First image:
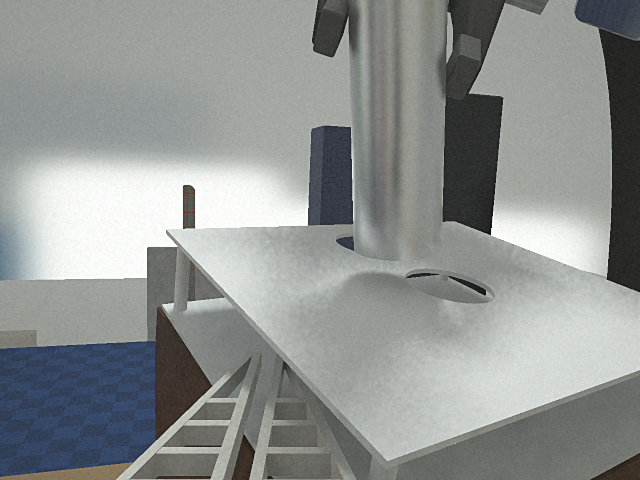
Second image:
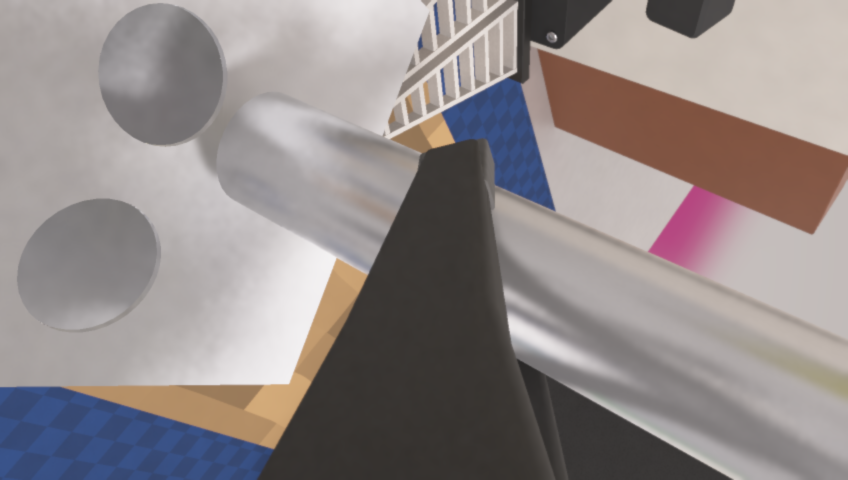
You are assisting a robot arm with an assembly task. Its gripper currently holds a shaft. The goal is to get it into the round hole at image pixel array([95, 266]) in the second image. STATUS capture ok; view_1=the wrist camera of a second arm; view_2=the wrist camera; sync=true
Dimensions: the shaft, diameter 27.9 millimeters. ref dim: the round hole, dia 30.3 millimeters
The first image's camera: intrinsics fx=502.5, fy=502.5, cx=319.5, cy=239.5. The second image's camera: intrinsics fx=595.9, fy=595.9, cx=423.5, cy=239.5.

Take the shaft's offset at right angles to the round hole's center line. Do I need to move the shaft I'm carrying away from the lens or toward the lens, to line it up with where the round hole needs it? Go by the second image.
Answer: I need to move it toward the lens.
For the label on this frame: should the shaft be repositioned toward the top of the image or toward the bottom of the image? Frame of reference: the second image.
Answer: Bottom
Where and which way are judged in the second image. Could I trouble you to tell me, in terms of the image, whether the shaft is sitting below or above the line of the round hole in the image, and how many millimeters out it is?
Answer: Above, 39.2 mm
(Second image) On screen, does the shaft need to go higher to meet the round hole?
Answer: No
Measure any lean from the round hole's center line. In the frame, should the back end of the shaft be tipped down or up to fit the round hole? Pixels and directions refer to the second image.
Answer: up
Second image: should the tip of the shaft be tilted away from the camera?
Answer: yes
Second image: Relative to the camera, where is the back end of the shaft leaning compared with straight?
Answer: Away from the camera
